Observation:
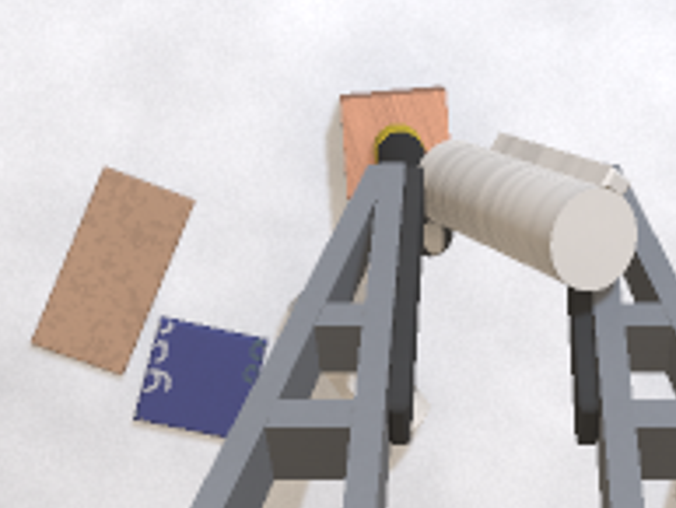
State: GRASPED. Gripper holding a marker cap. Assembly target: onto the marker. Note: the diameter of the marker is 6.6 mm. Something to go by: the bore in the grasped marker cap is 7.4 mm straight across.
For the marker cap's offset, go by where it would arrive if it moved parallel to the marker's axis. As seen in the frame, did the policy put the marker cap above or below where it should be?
Above

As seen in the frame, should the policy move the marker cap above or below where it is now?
Below

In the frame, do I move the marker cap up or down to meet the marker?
down

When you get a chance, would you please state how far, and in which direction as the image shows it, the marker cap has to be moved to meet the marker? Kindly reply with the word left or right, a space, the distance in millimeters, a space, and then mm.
left 1.7 mm

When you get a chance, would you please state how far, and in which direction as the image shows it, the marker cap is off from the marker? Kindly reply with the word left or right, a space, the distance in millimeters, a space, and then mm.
right 1.7 mm

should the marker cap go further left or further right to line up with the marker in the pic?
further left

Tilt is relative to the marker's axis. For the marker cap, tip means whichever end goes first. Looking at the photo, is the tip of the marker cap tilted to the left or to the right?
To the left.

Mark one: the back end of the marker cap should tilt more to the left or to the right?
left
